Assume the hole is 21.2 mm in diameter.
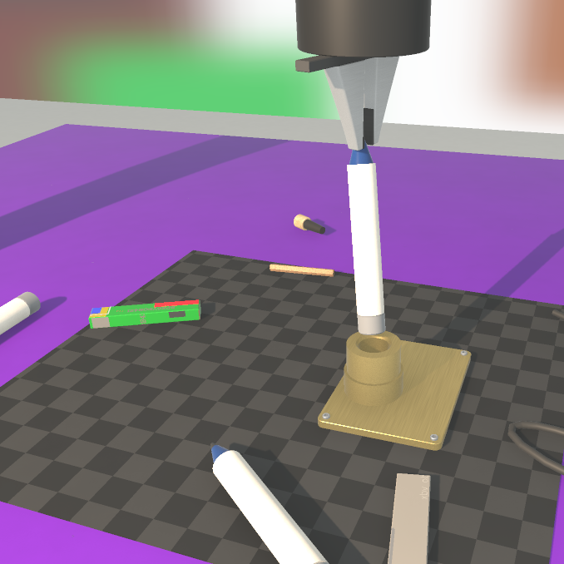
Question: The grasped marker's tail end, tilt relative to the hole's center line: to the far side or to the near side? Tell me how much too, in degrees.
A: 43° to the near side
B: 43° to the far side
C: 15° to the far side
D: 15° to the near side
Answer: C
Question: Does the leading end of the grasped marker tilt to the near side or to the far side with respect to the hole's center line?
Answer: Near side
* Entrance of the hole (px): (373, 343)
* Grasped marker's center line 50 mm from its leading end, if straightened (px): (372, 266)
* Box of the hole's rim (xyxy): [358, 335, 388, 351]
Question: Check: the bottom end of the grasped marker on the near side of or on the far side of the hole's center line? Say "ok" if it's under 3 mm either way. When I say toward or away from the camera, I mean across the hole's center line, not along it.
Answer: Far side
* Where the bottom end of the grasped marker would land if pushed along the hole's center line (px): (372, 338)
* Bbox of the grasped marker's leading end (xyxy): [360, 328, 384, 335]
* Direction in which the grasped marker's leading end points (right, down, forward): [0.06, 0.98, 0.21]
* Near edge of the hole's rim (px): (373, 351)
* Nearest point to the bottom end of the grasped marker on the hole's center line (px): (373, 336)
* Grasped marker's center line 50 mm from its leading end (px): (367, 261)
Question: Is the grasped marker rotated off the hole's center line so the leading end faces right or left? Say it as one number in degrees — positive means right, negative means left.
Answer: 4
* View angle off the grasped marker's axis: 75°
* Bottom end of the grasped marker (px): (372, 331)
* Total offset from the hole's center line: 6 mm
